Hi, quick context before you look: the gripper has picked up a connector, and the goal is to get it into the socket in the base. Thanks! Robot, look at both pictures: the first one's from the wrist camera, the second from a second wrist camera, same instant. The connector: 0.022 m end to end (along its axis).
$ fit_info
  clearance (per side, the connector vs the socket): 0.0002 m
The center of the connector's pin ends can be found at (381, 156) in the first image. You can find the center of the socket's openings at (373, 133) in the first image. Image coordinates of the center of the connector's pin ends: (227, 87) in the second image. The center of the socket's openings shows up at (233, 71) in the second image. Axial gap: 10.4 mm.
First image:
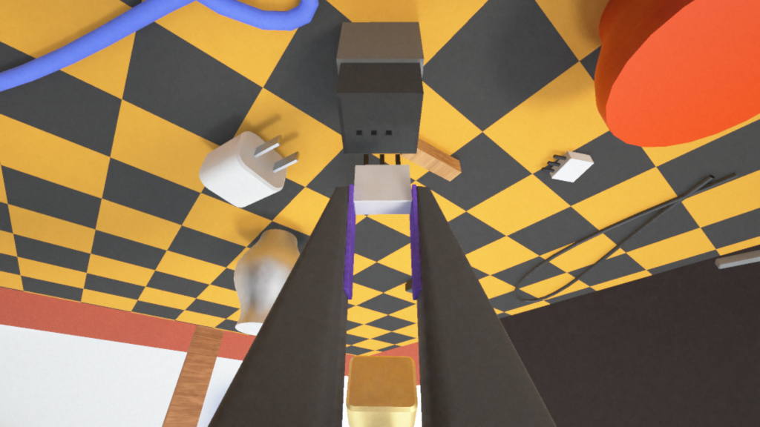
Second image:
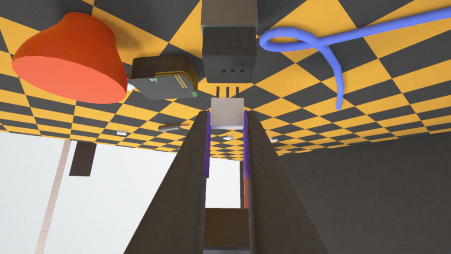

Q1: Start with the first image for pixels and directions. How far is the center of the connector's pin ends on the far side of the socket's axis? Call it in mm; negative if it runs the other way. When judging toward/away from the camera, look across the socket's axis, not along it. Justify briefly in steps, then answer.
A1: The first image: leading end at (381, 156), socket at (373, 133)
The second image: leading end at (227, 87), socket at (233, 71)
Let g be the gap along the axis, d the offset away from the first image's camera, and s the offset to the right in the first image
s ≈ 2.9 mm
In the first image it looks 7.1 mm out along the axis: 0.64 g + 0.77 d - 0.02 s = 7.1
In the second image it looks 8.1 mm out along the axis: 0.83 g - 0.56 d - 0.03 s = 8.1
Solving: g = 10.3 mm, d = 0.7 mm
Answer: +0.7
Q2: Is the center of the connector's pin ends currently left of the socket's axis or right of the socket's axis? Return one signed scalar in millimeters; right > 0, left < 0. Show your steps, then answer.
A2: Leading end at (381, 156), socket at (373, 133)
Gap along the axis ≈ 10.4 mm
Pushed straight in, it lands at (382, 134)
Its miss has a component of 8.4 px right
Scale that way ≈ 2.92 px/mm
Offset = 8.4 / 2.92 = 2.9 mm
Answer: +2.9
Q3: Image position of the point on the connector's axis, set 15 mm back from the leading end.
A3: (382, 190)
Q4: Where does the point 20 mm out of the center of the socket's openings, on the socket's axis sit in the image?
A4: (372, 176)
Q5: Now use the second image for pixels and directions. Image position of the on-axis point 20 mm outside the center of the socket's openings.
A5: (233, 104)
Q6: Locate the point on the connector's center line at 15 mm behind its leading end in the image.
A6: (227, 114)
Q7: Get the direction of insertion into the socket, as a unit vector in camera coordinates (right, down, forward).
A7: [0.01, -0.95, 0.30]
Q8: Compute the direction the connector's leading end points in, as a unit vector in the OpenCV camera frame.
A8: [0.02, -0.96, 0.27]
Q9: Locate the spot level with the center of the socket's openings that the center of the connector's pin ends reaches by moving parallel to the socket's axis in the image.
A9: (227, 70)
